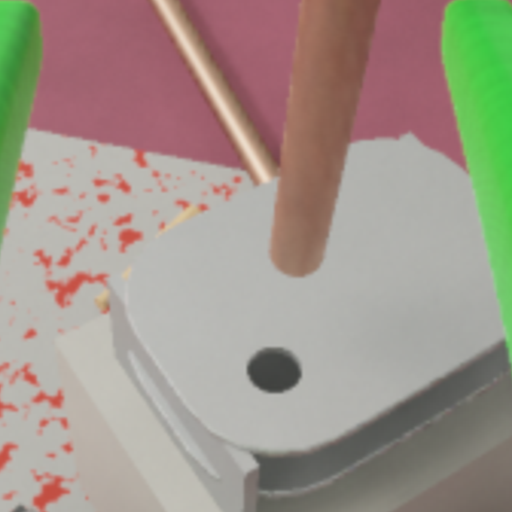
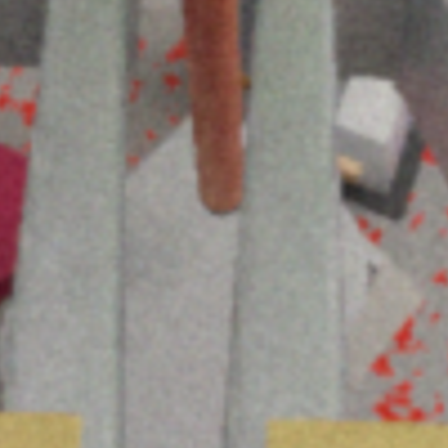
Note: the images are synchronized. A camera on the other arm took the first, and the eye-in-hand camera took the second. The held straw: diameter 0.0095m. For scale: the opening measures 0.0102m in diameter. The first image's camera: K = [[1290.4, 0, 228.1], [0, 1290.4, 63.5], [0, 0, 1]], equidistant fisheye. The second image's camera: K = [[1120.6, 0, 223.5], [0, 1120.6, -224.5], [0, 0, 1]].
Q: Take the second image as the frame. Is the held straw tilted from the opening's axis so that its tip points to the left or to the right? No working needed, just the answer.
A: right
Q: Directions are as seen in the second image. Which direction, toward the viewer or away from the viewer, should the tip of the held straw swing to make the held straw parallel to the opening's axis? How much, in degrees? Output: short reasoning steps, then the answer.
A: Tip at (221, 190)
50 mm back along its center line: (211, 36)
If it were straight, that would be at (232, 95)
The difference has a component of 58.5 px away from the viewer
At about 5.59 px/mm, that's 58.5 / 5.59 = 10.5 mm
Its back end leans asin(10.5 / 50) = 12° that way, so its tip points toward the viewer
Final answer: 12° away
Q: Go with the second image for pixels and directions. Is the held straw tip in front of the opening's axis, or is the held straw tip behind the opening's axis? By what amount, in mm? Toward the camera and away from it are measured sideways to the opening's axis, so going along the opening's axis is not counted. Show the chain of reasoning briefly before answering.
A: The second image: tip at (221, 190), opening at (221, 193)
The first image: tip at (296, 251), opening at (274, 369)
Let g be the gap along the axis, d the offset away from the second image's camera, and s the offset to the right in the second image
s ≈ -0.1 mm
In the second image it looks 0.6 mm out along the axis: 0.3 g + 0.96 d = 0.6
In the first image it looks 20.3 mm out along the axis: 0.53 g - 0.81 d + 0.24 s = 20.3
Solving: g = 26.6 mm, d = -7.7 mm
Final answer: 7.7 mm in front
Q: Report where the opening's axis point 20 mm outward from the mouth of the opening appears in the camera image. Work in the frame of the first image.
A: (279, 307)
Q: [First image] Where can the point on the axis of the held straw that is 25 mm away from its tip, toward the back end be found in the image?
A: (308, 185)
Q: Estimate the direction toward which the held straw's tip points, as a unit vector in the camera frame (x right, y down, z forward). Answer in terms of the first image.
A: [-0.03, 0.54, 0.84]
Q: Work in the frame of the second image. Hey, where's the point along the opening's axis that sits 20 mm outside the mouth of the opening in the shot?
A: (224, 163)
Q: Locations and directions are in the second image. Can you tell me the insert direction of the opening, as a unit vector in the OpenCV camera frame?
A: [-0.04, 0.61, 0.79]
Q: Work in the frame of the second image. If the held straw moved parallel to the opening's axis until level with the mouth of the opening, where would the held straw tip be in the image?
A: (216, 227)
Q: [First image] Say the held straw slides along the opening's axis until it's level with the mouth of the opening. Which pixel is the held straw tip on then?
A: (289, 337)
